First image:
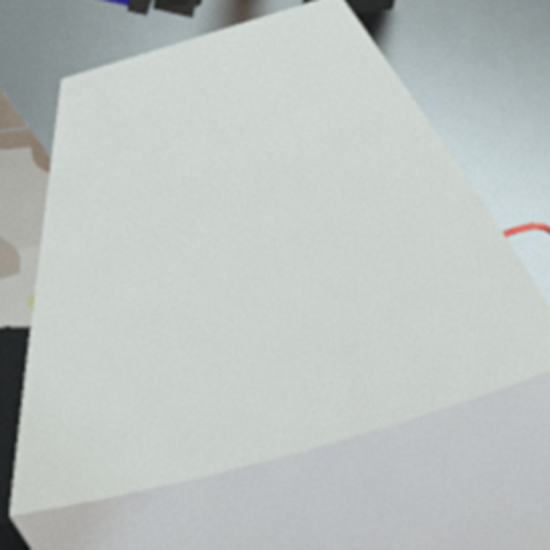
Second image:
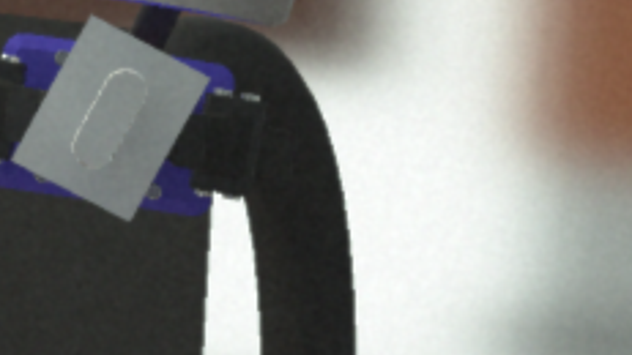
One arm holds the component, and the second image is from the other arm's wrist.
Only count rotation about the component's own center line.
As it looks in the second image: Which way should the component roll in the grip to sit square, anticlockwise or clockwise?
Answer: Anticlockwise
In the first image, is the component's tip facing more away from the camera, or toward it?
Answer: Away
